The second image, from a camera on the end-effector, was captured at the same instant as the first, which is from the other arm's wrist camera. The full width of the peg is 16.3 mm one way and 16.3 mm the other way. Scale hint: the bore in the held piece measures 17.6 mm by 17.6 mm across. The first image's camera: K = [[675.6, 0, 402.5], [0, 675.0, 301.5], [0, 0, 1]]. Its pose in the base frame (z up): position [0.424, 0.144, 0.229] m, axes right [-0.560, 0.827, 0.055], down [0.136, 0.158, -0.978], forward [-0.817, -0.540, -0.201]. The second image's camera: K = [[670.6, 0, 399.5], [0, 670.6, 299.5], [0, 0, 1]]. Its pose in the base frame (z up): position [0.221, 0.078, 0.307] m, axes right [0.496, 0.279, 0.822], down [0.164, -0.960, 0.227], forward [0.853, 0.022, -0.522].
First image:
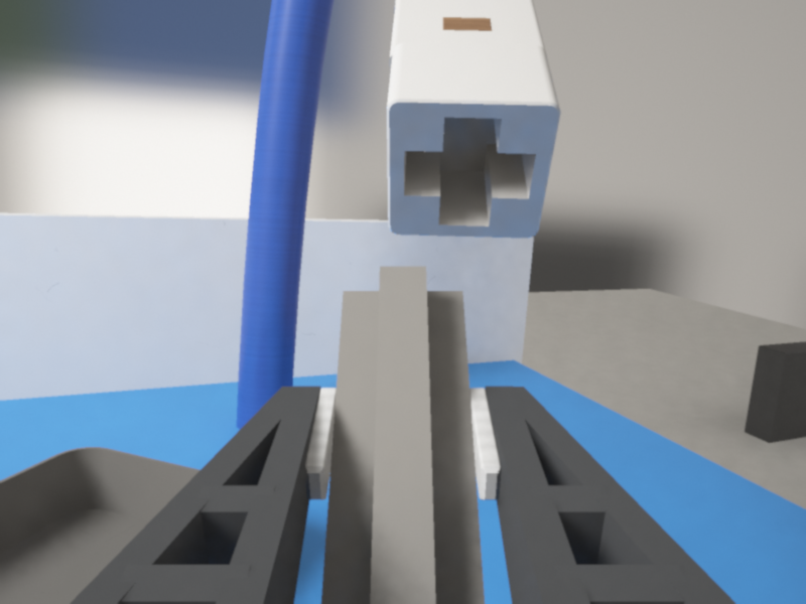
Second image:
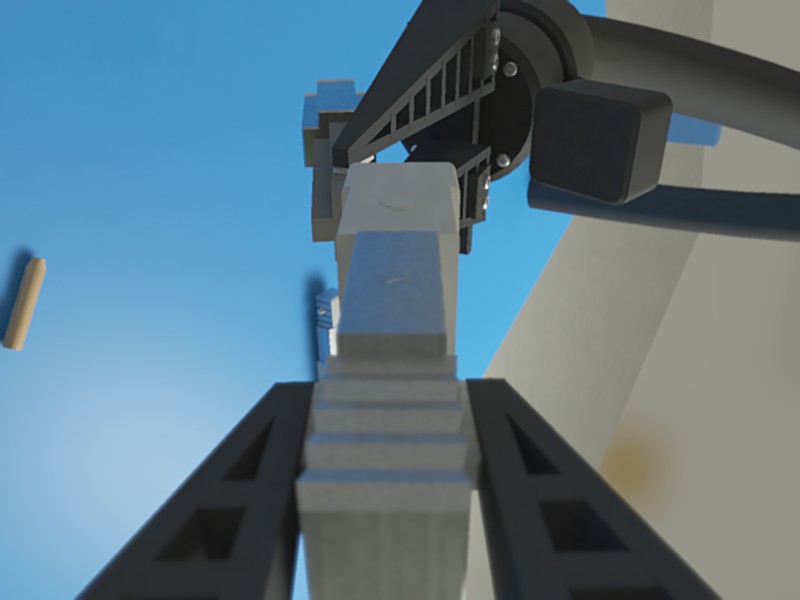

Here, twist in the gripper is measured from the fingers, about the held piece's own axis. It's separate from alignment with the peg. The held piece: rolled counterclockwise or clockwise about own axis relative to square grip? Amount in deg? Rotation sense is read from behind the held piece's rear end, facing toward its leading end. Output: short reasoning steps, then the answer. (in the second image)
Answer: Across its leading end, its midline runs from (350,212) to (453,212)
Square in the fingers, that would run from (350,212) to (453,212)
So it's rolled about 0°
Answer: 0°
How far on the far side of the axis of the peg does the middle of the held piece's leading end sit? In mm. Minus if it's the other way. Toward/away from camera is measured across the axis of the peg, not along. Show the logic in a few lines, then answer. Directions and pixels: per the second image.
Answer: The second image: leading end at (402,212), peg at (346,229)
The first image: leading end at (468,175), peg at (403,304)
Let g be the gap along the axis, d the offset away from the second image's camera, and s the offset to the right in the second image
s ≈ 13.1 mm
In the second image it looks -2.7 mm out along the axis: 0.39 g + 0.91 d - 0.1 s = -2.7
In the first image it looks 17.8 mm out along the axis: 0.79 g + 0.08 d + 0.61 s = 17.8
Solving: g = 13.1 mm, d = -7.2 mm
Answer: -7.2
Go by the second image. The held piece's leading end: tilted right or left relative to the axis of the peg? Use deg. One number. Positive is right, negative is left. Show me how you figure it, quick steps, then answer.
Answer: Leading end at (402,212)
50 mm back along its center line: (396,327)
If it were straight, that would be at (436,336)
The difference has a component of 38.0 px left
At about 6.69 px/mm, that's 38.0 / 6.69 = 5.7 mm
Its rear end leans asin(5.7 / 50) = 7° that way, so its leading end points right
Answer: 7
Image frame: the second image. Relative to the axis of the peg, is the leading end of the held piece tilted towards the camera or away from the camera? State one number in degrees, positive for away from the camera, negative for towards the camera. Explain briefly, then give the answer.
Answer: If it were straight, the held piece would be seen about 23° from end-on
It's seen about 20° from end-on
Its rear end leans 23 - 20 = 3° towards the camera, so its leading end points away from the camera
Answer: 3
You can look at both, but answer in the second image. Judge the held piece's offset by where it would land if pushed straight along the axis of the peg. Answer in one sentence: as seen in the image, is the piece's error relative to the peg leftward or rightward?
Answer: Its error is rightward.
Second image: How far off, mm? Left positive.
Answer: -13.1 mm
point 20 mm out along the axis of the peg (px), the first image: (403,204)
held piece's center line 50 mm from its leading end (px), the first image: (459,23)
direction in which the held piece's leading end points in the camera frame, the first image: [-0.04, 0.71, -0.71]
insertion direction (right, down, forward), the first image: [0.00, 0.79, -0.62]
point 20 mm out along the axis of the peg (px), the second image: (349,266)
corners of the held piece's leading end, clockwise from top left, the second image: (348,162), (455,162), (452,260), (352,259)
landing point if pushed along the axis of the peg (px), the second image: (396,191)
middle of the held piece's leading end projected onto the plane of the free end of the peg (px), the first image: (474,246)
